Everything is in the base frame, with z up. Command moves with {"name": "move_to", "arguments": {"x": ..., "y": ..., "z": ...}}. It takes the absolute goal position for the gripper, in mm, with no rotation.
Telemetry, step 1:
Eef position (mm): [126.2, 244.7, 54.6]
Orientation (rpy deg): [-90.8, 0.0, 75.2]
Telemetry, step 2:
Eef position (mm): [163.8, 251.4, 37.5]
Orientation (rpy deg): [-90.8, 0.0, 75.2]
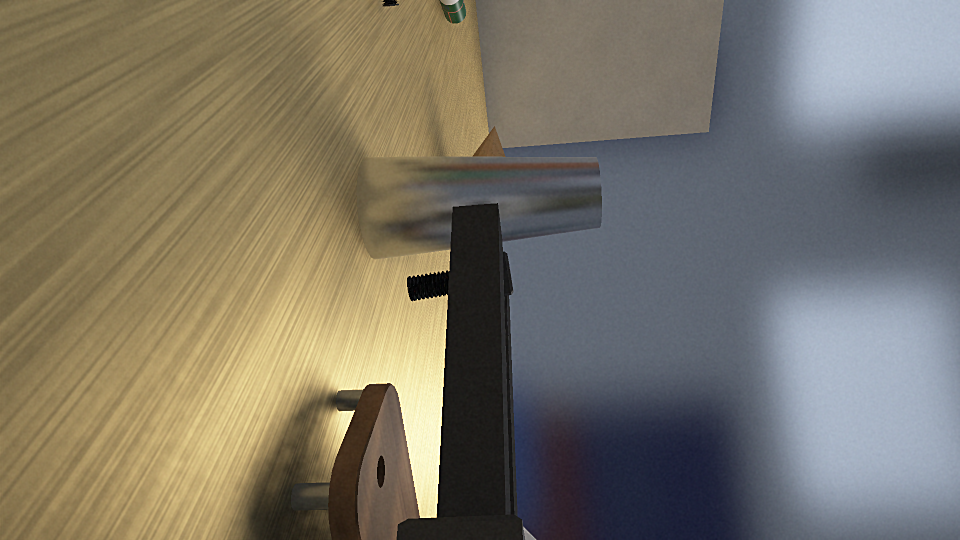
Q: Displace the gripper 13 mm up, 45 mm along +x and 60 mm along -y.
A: {"name": "move_to", "arguments": {"x": 208.8, "y": 191.4, "z": 50.5}}

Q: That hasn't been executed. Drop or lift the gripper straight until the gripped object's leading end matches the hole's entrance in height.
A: {"name": "move_to", "arguments": {"x": 163.8, "y": 251.4, "z": 30.2}}

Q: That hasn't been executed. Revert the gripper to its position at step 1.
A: {"name": "move_to", "arguments": {"x": 126.2, "y": 244.7, "z": 54.6}}
